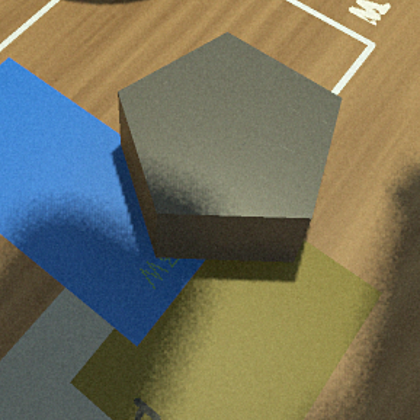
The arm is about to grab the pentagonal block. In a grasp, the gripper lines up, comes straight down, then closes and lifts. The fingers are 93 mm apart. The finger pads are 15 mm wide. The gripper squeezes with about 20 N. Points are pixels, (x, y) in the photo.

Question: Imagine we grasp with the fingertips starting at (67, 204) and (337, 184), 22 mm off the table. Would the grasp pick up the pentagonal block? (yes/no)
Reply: yes
